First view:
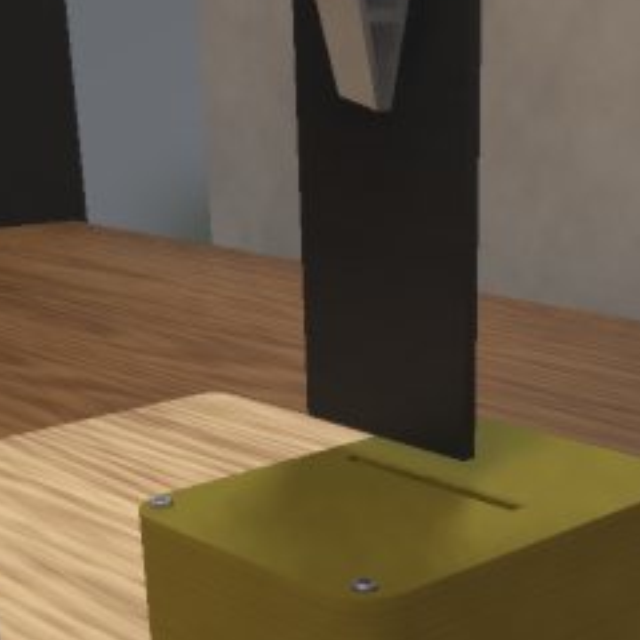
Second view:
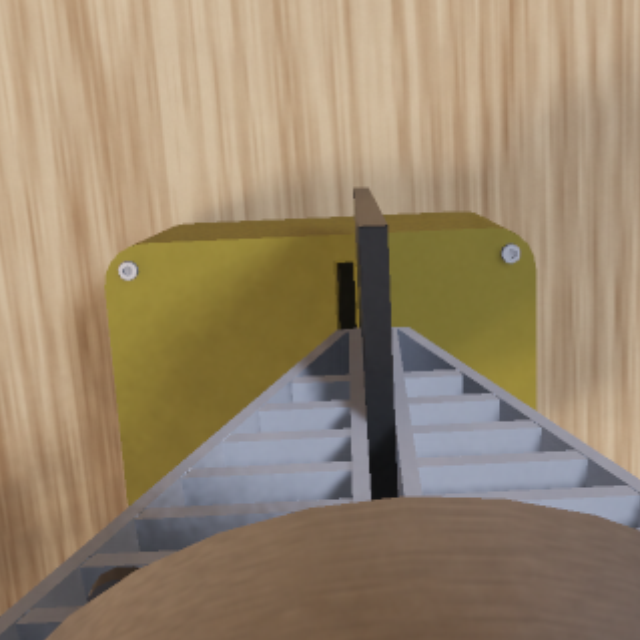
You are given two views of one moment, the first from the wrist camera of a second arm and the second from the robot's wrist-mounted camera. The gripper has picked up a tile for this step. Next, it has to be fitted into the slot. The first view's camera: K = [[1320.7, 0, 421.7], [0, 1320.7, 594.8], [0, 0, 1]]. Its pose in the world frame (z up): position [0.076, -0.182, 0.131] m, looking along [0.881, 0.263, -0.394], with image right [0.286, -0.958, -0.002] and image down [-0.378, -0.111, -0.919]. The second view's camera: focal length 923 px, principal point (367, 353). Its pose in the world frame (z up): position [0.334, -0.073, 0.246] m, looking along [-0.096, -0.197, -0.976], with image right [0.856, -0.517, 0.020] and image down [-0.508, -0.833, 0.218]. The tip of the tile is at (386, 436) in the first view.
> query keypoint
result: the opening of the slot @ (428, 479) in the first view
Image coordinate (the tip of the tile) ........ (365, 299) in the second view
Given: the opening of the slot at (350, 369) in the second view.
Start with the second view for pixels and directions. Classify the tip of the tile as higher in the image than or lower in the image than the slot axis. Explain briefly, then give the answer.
Leading end at (365, 299), slot at (350, 369)
Gap along the axis ≈ 4.5 mm
Pushed straight in, it lands at (365, 295)
Its miss has a component of 73.2 px toward the top of the picture
Scale that way ≈ 4.56 px/mm
Offset = 73.2 / 4.56 = 16.1 mm
Answer: Higher
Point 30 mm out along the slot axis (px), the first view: (428, 324)
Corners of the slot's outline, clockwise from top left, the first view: (342, 456), (355, 452), (524, 505), (511, 509)
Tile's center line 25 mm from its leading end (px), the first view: (385, 312)
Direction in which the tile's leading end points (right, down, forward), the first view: [0.00, 0.92, 0.39]
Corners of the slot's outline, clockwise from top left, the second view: (336, 263), (353, 262), (363, 469), (346, 470)
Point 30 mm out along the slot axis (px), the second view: (350, 407)
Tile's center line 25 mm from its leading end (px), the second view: (368, 321)
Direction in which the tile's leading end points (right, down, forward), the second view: [-0.02, -0.22, 0.98]
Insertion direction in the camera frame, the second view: [-0.02, -0.22, 0.98]
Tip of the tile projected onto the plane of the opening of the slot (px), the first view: (387, 457)
